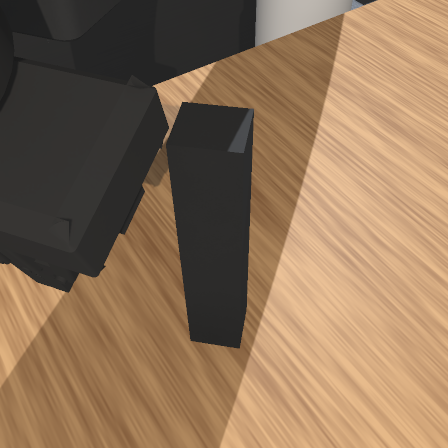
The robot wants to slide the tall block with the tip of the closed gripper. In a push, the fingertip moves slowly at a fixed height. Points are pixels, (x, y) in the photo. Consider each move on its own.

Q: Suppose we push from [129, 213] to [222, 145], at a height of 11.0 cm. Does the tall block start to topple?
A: Yes.

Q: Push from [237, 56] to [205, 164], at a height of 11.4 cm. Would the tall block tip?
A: Yes
